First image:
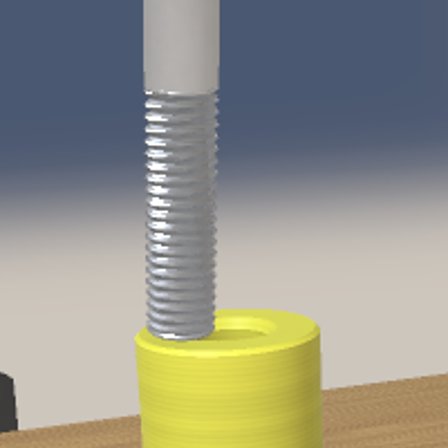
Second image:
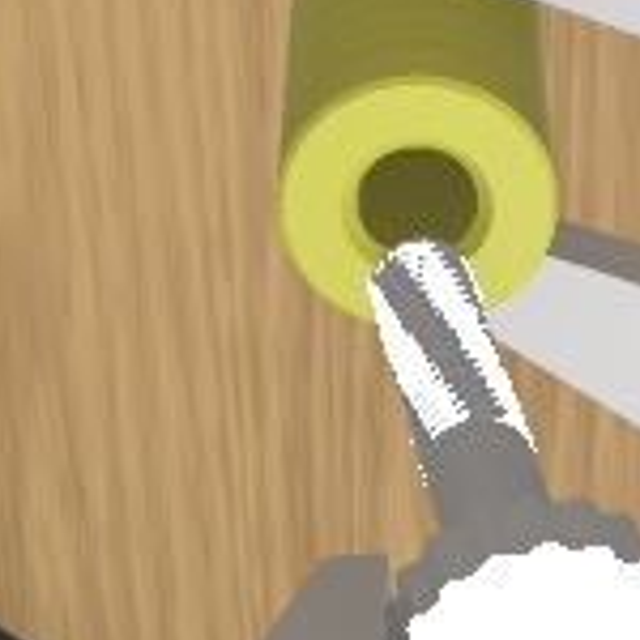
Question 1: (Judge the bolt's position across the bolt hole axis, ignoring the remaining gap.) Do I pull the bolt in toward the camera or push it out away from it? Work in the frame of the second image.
Pull it in toward the camera, 4 mm.
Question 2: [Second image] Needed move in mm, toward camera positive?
4 mm
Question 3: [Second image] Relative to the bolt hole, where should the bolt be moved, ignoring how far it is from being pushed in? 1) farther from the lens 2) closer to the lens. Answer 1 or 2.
2
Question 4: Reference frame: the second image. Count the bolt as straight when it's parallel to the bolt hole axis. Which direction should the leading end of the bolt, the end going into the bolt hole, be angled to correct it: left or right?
right
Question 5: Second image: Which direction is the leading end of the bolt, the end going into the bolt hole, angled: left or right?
left
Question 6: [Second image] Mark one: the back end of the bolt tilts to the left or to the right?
right
